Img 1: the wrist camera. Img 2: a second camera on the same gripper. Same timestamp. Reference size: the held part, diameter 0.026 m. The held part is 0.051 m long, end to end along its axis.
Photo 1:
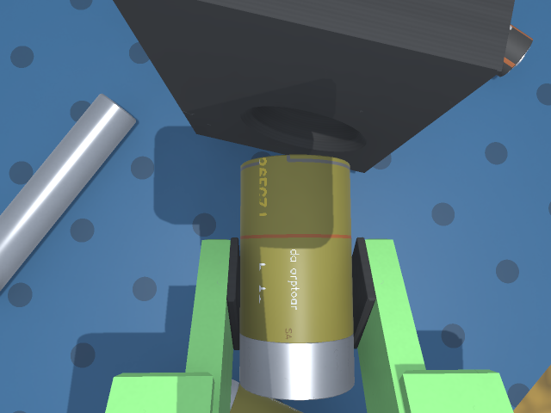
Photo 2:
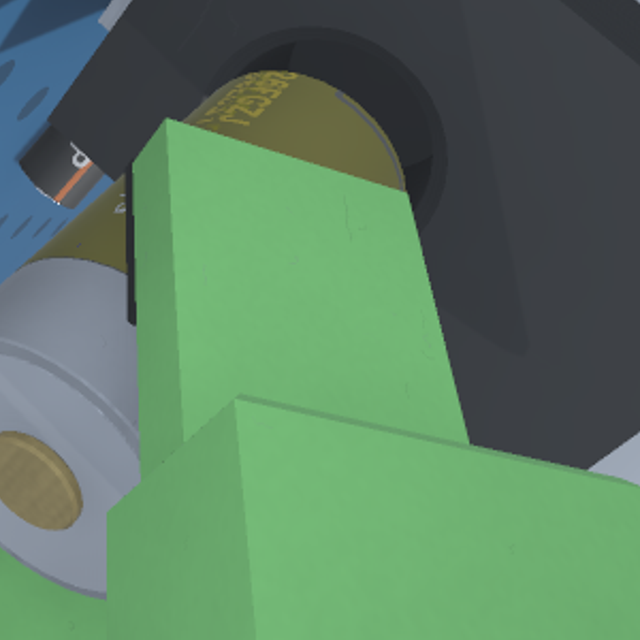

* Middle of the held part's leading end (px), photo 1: (294, 165)
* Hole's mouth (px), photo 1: (302, 131)
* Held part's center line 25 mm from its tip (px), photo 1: (295, 270)
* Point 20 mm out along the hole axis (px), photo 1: (284, 211)
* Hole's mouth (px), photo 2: (315, 152)
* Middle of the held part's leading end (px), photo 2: (294, 174)
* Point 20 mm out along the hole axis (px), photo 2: (264, 210)
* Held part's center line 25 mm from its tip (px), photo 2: (189, 297)
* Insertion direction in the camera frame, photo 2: [0.42, -0.28, 0.87]
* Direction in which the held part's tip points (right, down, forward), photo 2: [0.52, -0.44, 0.73]
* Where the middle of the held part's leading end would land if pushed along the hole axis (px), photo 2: (314, 152)
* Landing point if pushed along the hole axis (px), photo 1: (302, 131)
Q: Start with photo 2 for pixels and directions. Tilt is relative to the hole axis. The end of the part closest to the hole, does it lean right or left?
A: It leans right.
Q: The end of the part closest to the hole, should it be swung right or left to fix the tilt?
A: It should be swung left.
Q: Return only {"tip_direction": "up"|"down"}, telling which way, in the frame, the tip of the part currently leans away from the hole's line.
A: {"tip_direction": "up"}
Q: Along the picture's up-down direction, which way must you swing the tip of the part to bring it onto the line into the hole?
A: Downward
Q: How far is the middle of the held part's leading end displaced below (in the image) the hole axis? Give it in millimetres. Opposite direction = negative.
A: 0.0
